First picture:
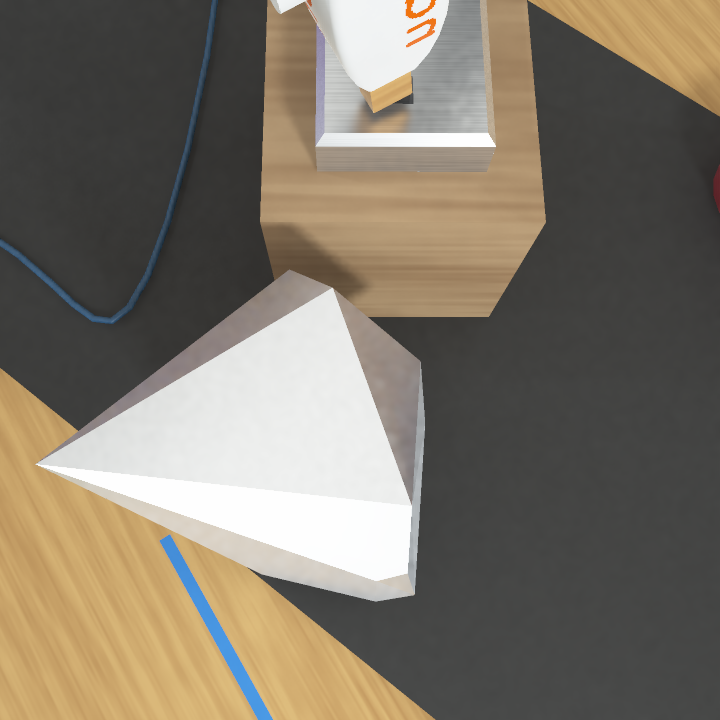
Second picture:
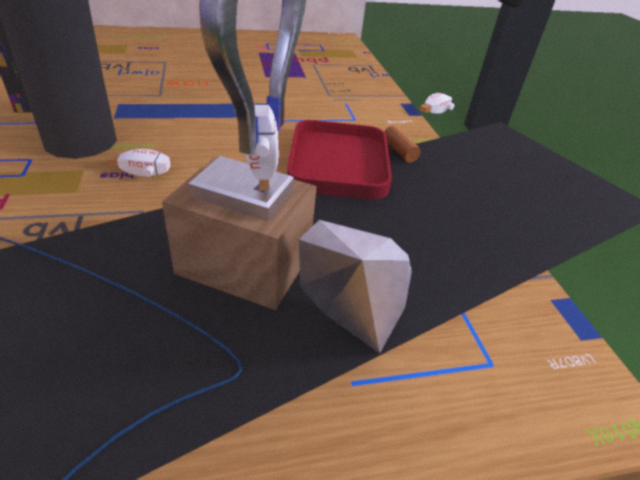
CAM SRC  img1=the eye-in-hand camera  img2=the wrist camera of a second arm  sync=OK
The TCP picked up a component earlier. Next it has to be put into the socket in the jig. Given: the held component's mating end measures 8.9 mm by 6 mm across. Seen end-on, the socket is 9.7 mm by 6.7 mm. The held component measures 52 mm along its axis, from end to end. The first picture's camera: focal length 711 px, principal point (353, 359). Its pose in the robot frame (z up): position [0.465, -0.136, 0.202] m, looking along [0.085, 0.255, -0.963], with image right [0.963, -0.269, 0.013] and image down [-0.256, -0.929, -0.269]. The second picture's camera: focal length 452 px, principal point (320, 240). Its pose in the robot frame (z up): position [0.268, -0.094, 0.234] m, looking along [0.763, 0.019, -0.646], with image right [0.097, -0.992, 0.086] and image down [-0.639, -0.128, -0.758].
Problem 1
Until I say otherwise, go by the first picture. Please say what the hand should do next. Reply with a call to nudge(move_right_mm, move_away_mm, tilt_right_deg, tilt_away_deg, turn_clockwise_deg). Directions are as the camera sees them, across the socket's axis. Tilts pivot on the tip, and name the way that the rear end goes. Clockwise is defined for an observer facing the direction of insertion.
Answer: nudge(0.7, 2.5, 8, 2, 27)
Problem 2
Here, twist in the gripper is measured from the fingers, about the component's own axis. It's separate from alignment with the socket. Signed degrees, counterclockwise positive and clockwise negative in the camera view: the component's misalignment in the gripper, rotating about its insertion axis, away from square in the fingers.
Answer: 27°
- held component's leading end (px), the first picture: (386, 93)
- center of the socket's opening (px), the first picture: (389, 89)
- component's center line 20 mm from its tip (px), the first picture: (377, 24)
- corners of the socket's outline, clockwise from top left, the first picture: (366, 75), (412, 76), (413, 103), (366, 103)
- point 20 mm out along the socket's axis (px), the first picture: (396, 19)
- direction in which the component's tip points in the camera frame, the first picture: [0.12, 0.25, 0.96]
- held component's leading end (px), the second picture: (264, 185)
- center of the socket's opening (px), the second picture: (261, 186)
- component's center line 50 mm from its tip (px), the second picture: (260, 114)
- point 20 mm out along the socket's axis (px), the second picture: (261, 158)
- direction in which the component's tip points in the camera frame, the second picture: [-0.05, 0.67, 0.74]
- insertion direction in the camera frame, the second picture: [-0.09, 0.76, 0.65]
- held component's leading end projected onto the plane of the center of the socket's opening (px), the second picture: (264, 188)
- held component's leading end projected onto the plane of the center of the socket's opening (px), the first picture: (385, 99)
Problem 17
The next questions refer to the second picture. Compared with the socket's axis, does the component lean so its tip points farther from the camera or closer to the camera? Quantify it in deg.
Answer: farther, 7°
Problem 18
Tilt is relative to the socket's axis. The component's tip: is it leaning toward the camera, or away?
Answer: away
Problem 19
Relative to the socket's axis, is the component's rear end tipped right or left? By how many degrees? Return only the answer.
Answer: left, 3°
